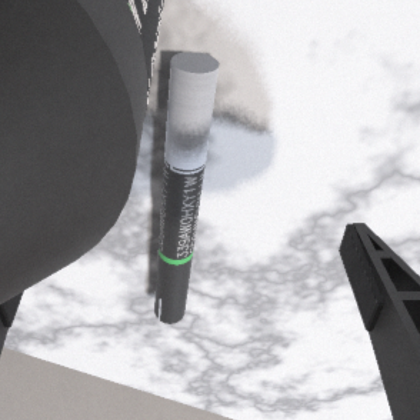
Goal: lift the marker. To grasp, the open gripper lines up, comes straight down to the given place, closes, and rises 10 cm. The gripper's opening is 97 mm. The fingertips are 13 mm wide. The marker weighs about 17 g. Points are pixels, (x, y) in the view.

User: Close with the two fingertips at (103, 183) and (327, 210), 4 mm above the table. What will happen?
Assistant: It's held firmly, and lifts cleanly.
